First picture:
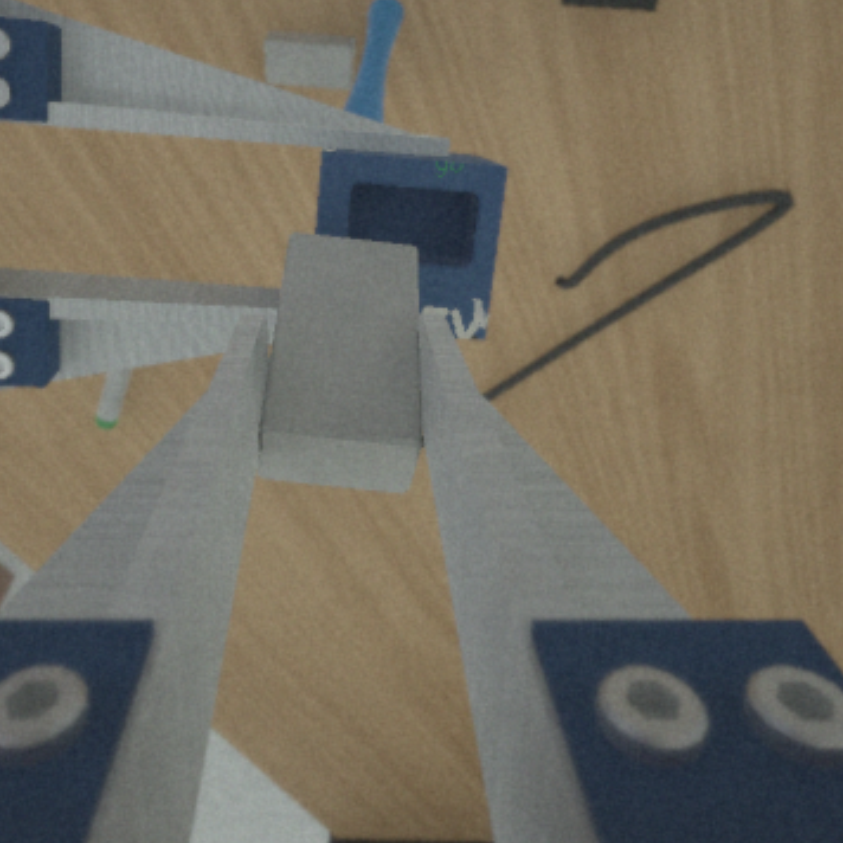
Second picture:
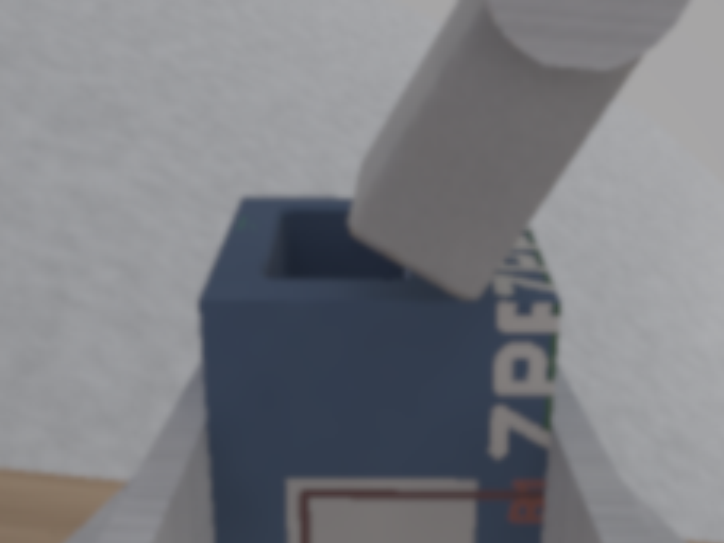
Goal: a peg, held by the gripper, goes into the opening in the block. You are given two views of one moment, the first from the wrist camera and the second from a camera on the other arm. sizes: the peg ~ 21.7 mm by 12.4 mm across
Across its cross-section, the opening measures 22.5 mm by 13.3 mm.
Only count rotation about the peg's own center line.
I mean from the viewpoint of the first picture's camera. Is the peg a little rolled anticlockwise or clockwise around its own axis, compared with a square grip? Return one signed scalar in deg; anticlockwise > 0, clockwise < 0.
-6
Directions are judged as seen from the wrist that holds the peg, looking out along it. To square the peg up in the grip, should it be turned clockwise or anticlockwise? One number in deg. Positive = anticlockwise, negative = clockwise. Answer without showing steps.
+6
